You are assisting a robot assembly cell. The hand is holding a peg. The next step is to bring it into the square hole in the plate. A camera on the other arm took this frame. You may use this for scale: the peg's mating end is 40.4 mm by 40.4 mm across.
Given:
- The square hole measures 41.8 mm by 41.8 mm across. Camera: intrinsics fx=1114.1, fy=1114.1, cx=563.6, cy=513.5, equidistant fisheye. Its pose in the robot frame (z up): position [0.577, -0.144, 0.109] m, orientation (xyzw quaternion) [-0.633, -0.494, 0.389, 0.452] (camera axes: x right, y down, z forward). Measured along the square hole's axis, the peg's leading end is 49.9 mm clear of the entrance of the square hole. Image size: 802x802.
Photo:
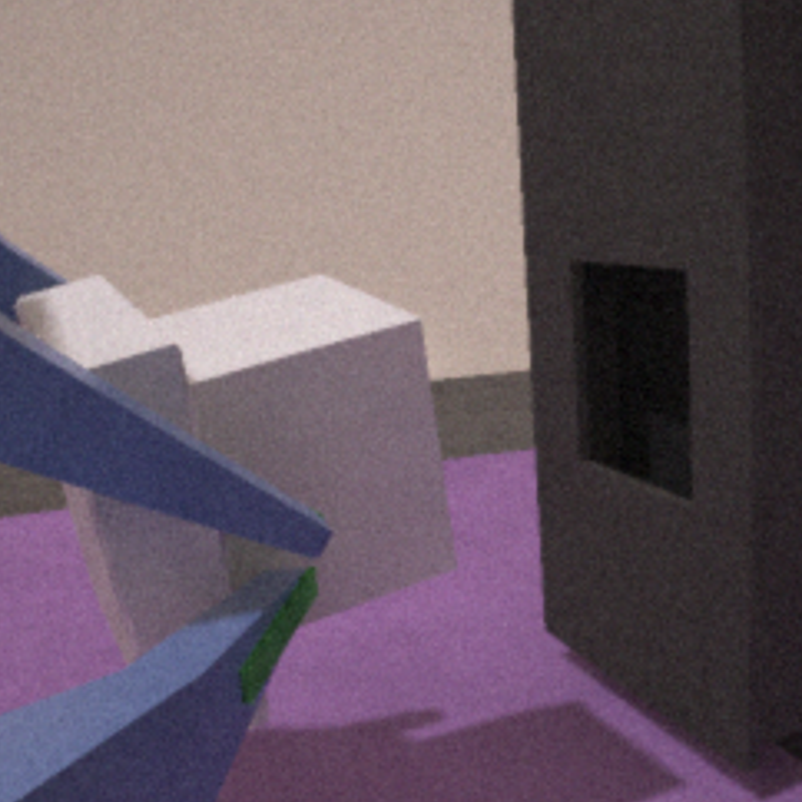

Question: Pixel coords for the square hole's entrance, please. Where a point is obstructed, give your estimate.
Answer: [627, 375]
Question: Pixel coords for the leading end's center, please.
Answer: [385, 413]
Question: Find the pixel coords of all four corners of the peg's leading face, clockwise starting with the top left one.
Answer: [321, 274], [421, 318], [457, 568], [358, 485]
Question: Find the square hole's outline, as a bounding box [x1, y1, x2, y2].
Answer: [570, 260, 692, 509]
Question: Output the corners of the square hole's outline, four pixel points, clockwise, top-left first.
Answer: [570, 260], [687, 270], [692, 509], [579, 462]
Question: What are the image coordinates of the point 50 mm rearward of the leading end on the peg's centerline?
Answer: [89, 507]
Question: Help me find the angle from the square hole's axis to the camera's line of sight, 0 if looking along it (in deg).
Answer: 60°
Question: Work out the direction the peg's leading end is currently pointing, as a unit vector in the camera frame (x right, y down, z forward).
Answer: [0.84, -0.31, 0.44]
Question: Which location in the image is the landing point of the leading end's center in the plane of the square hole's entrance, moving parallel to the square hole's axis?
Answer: [647, 375]
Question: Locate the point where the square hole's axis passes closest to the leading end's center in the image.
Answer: [372, 412]
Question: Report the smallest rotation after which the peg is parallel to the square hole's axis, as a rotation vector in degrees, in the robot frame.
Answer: [-7, -2, -4]
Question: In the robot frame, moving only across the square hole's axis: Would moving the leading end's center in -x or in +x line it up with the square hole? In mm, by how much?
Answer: -x, 6.7 mm
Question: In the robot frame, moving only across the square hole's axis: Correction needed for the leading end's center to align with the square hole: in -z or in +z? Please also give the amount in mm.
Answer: -z, 0.9 mm
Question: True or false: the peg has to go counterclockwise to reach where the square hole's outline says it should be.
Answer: True.
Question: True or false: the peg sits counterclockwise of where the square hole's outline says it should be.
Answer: False.
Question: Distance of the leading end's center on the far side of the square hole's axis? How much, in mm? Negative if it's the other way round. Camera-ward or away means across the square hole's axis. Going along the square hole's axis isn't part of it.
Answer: -7.0
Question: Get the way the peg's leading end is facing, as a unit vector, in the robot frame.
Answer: [-0.32, 0.94, 0.13]
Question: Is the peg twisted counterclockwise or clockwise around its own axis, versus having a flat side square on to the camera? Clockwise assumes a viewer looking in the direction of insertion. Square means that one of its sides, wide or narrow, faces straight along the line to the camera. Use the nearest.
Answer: clockwise
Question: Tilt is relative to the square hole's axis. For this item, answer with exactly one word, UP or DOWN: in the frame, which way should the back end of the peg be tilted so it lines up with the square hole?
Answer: UP
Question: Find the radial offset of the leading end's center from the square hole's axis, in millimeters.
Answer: 7.0 mm
